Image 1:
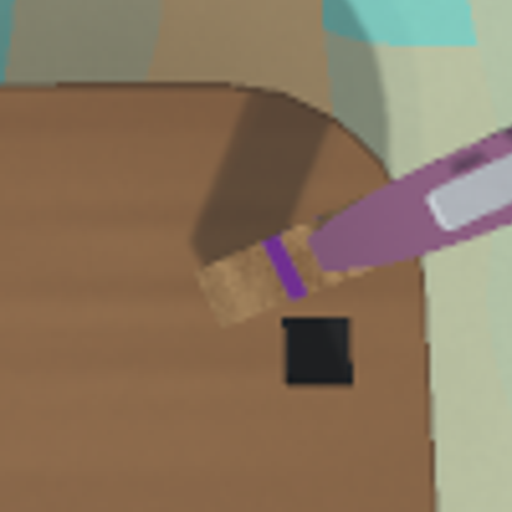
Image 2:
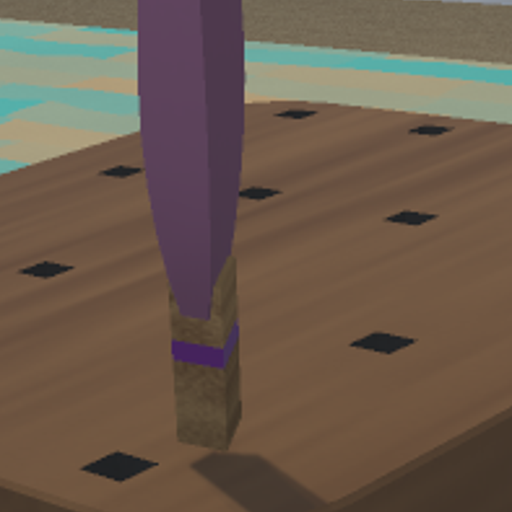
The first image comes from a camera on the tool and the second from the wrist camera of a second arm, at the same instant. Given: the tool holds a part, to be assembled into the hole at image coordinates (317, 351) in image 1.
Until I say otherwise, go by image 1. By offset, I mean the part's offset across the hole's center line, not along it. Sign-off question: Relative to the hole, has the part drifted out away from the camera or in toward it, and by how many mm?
In toward the camera, 6 mm
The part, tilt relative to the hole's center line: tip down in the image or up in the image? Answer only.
Down
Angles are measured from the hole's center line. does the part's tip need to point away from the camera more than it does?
yes
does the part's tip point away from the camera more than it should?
no
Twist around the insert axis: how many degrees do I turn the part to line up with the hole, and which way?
22.1°, clockwise
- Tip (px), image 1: [229, 290]
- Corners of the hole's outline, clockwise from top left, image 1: [282, 317], [349, 317], [353, 386], [285, 386]
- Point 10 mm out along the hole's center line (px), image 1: [368, 360]
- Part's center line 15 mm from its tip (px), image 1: [362, 234]
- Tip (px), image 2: [209, 431]
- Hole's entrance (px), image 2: [118, 466]
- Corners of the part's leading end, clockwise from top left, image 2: [192, 409], [241, 419], [227, 452], [177, 443]
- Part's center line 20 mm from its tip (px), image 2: [199, 220]
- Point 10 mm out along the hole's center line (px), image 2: [110, 341]
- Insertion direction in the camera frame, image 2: [0.09, 0.97, 0.22]
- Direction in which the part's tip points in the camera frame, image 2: [0.12, 0.82, 0.56]
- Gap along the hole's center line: 2 mm
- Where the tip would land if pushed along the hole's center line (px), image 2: [211, 453]
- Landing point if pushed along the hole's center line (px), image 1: [221, 289]
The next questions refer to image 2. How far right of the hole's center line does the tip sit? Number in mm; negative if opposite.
7
